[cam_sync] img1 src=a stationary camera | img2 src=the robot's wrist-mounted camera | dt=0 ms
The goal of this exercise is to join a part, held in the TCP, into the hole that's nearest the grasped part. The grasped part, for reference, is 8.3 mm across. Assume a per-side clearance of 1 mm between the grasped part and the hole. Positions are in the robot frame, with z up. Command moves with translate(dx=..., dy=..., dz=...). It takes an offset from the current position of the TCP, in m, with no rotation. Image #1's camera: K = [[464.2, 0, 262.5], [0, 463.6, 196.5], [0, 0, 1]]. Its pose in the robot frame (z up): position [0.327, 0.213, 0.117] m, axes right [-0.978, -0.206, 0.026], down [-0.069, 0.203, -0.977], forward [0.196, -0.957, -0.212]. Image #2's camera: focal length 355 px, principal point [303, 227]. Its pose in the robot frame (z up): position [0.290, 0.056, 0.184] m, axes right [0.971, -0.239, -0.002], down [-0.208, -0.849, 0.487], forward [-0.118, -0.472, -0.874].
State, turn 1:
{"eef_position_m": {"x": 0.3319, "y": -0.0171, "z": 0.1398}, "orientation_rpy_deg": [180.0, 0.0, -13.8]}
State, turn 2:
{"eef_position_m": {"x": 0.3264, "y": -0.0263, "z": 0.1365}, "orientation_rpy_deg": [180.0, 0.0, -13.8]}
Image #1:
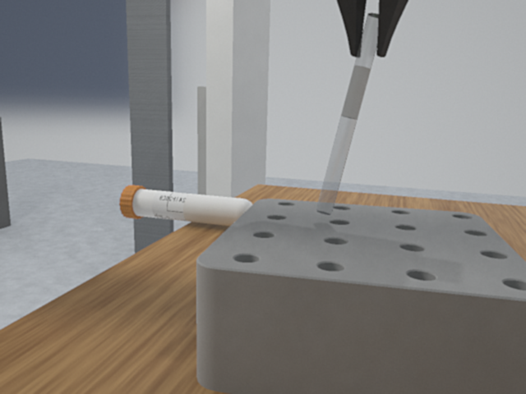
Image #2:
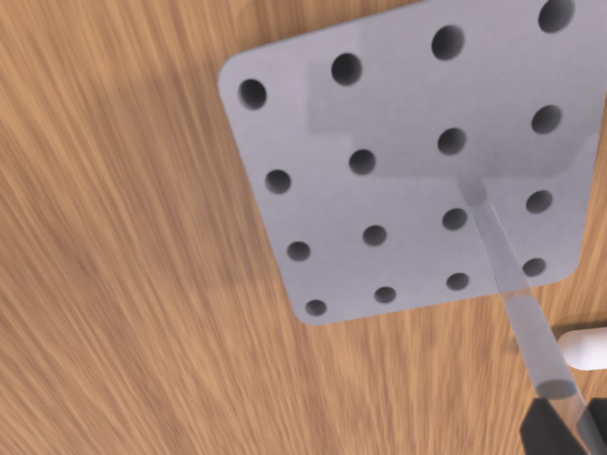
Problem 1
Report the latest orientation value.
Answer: [180.0, 0.0, -13.8]

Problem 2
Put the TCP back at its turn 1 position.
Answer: translate(dx=0.0055, dy=0.0092, dz=0.0033)

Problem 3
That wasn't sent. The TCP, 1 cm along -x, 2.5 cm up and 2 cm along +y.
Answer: translate(dx=-0.0100, dy=0.0200, dz=0.0250)
